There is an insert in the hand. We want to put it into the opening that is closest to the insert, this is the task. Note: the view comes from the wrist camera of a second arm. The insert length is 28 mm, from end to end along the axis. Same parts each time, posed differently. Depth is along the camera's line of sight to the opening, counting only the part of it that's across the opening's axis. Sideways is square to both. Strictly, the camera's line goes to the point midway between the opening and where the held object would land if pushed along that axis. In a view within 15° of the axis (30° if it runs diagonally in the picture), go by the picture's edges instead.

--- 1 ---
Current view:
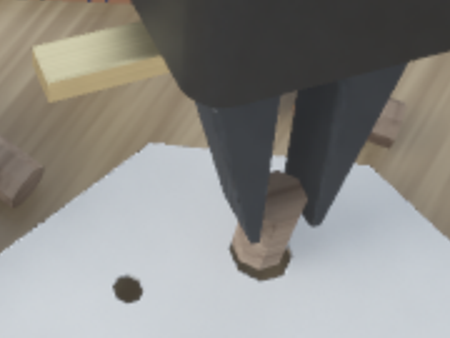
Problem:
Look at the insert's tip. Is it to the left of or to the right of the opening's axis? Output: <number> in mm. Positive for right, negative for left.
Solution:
-1.2

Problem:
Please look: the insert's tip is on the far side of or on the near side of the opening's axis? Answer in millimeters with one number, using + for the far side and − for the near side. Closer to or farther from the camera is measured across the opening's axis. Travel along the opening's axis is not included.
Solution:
1.2

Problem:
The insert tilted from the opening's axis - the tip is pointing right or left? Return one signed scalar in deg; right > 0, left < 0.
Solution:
1

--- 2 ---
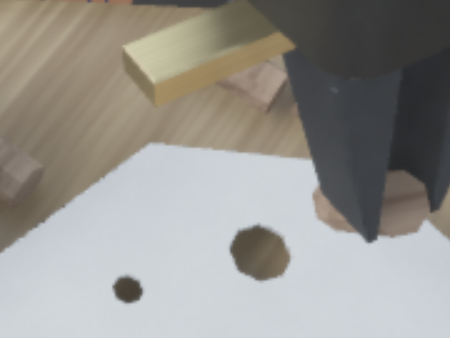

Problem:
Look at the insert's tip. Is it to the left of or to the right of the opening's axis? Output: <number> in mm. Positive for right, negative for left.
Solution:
10.6

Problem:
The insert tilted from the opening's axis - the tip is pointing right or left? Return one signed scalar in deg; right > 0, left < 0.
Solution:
-20

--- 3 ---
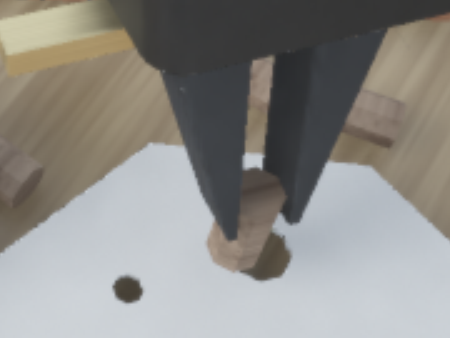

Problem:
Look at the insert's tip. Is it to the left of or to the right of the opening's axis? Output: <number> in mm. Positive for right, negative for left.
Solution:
-6.4

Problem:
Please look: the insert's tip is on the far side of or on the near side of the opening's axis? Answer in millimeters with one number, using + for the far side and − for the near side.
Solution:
-5.7

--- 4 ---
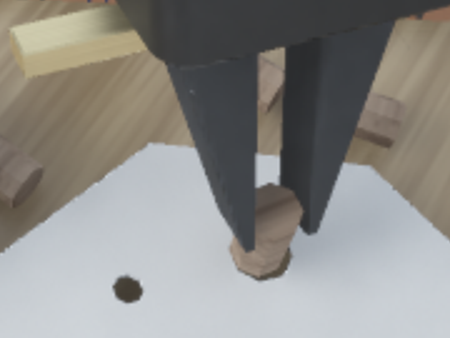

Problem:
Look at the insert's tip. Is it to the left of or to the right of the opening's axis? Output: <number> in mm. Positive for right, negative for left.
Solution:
-1.2

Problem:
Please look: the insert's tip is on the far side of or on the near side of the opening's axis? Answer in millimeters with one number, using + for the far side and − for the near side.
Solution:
-1.1

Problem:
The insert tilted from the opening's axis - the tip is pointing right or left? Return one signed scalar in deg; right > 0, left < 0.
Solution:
1

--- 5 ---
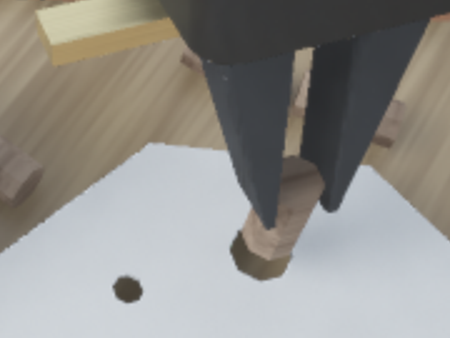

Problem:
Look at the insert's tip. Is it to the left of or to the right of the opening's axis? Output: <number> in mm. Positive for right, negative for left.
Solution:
0.0

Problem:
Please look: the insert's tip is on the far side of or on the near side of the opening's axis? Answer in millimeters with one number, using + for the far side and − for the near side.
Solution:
0.0

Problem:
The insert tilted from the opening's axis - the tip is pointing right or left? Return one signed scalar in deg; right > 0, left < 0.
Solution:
0
